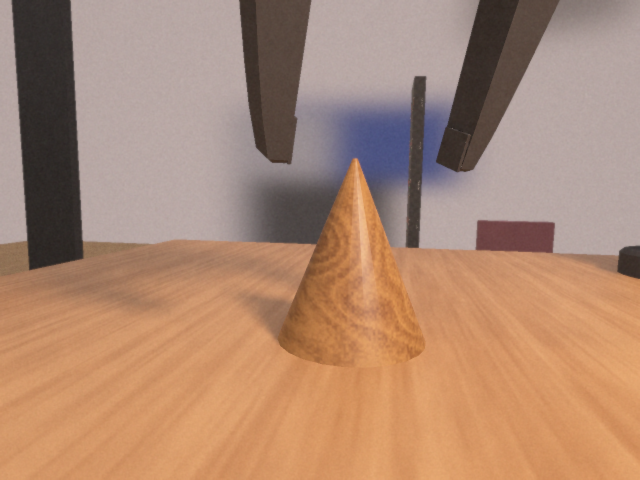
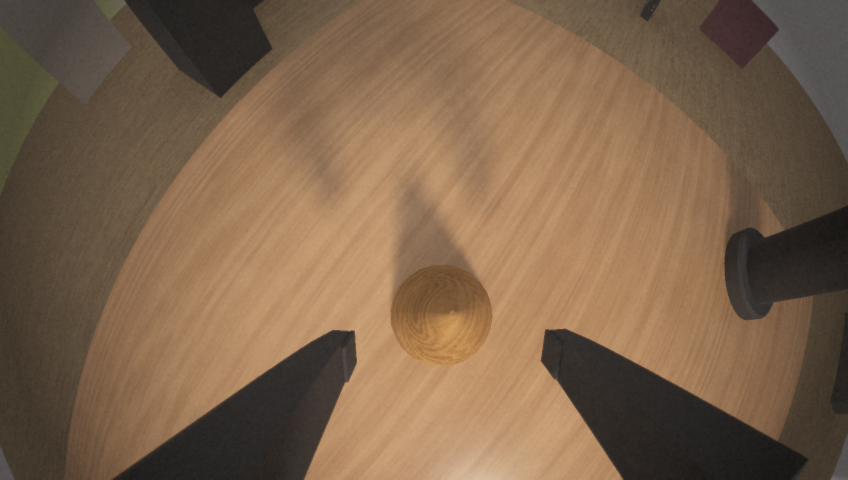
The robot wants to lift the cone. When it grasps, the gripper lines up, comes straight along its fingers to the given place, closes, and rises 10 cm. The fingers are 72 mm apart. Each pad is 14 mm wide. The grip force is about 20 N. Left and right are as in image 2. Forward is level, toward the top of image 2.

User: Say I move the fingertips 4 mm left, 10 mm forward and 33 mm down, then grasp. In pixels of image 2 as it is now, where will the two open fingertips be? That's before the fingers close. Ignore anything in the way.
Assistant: [362, 320] and [510, 321]

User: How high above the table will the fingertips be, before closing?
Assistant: 41 mm

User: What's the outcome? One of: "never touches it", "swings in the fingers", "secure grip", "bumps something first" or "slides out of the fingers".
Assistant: secure grip

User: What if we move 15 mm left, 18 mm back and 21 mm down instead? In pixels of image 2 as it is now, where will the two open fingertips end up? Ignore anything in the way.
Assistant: [334, 379] and [494, 382]

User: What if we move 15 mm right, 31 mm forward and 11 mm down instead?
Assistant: [399, 270] and [562, 270]

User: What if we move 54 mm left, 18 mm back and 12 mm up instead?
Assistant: [220, 379] and [399, 404]

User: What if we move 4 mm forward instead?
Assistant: [356, 335] and [542, 334]
